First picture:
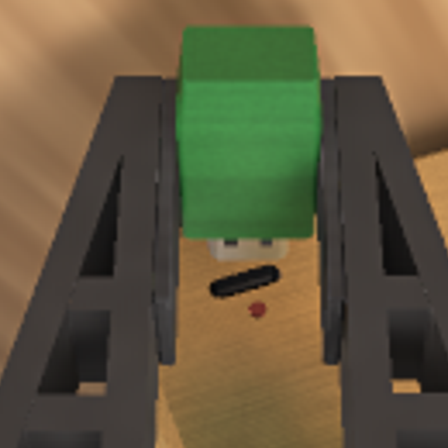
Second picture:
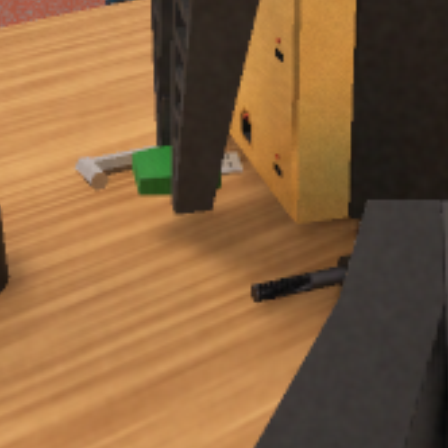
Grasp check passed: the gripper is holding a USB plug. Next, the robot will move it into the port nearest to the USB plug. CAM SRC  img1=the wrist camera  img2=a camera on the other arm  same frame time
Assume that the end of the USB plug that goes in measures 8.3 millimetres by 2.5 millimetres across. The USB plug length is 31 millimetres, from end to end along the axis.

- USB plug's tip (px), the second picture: [239, 162]
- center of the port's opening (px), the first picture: [245, 281]
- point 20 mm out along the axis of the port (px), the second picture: [212, 177]

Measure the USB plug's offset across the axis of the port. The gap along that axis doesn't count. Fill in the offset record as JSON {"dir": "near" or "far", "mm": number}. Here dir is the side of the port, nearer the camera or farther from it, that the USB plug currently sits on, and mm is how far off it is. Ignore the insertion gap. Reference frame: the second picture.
{"dir": "near", "mm": 3}

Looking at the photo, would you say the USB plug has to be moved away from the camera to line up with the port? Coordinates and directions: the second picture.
Yes
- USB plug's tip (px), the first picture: [248, 251]

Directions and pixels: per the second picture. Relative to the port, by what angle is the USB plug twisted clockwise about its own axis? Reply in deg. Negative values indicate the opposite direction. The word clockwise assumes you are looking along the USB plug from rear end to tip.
20
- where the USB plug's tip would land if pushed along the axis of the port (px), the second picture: [279, 158]
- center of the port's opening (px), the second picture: [277, 169]
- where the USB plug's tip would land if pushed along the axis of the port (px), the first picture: [248, 312]
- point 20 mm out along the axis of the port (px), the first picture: [245, 173]
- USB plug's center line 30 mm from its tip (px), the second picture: [138, 173]
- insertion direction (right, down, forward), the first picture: [-0.02, 0.60, 0.80]
